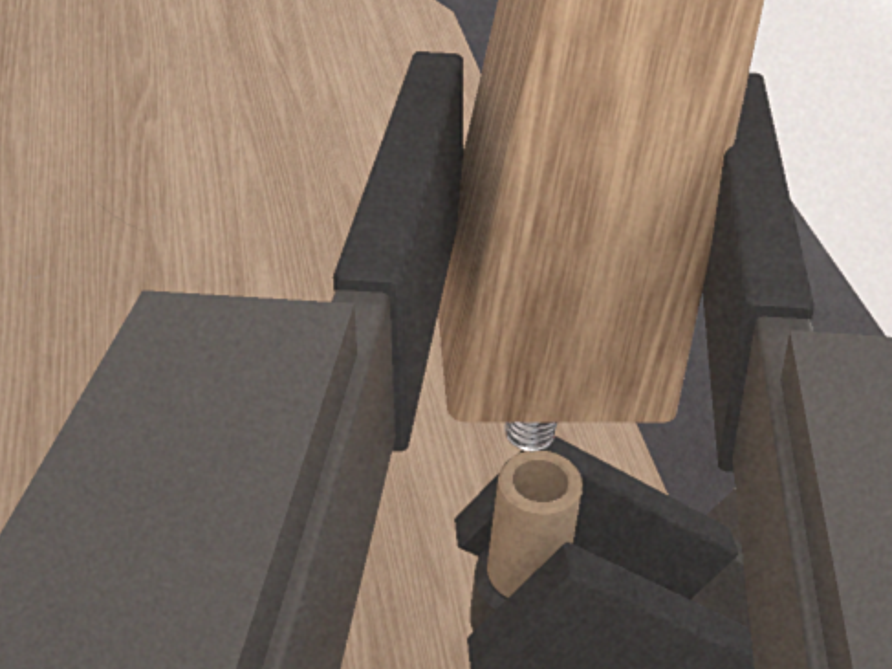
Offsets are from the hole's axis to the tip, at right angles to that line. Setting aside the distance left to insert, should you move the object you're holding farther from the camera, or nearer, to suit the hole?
Farther
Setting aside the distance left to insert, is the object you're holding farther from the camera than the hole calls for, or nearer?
Nearer
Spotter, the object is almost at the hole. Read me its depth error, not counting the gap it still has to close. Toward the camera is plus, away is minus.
+1 mm
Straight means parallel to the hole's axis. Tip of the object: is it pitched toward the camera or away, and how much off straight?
Away, 2.3°
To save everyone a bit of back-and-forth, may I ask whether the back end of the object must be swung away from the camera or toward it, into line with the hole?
Away
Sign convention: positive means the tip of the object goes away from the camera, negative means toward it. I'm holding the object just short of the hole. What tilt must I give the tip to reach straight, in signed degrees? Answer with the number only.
-2.3
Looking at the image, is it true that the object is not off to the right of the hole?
Yes
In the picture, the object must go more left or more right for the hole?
More right
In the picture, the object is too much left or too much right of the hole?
Too much left
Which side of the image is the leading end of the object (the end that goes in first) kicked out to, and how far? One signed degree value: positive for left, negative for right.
3.5°
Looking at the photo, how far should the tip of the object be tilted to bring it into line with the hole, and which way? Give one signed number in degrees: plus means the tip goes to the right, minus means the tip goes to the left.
3.5°
